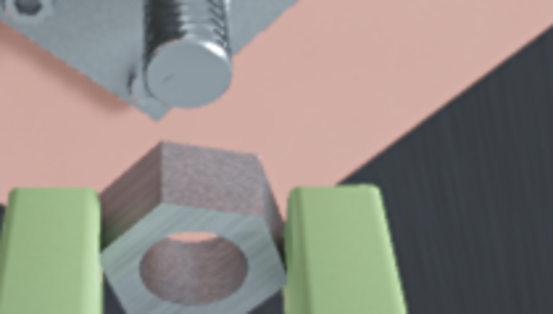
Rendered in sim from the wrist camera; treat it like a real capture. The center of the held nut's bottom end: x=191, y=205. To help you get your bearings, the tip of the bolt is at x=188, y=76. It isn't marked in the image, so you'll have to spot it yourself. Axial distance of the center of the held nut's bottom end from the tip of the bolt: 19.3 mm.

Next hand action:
It's lined up and straight, so slide it straight on.

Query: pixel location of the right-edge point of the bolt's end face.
x=232, y=75

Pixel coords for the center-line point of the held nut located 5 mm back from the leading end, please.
x=192, y=242

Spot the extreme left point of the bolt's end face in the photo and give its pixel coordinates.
x=143, y=78

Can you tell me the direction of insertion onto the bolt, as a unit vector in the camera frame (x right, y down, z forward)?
[0.00, -0.74, 0.68]

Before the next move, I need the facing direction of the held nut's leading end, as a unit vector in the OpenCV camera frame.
[0.00, -0.73, 0.68]

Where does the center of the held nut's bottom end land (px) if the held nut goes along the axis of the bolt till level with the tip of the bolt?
x=188, y=76

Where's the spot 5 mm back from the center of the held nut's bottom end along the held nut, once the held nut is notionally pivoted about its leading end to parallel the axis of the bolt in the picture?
x=192, y=242
